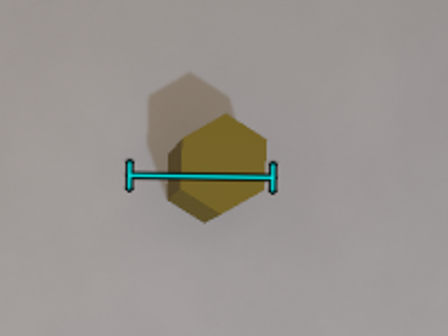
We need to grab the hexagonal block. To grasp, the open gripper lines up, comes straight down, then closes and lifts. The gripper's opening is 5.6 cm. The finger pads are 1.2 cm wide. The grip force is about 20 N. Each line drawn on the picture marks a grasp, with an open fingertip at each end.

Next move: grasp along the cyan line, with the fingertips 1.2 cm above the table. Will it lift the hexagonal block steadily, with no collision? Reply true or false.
true
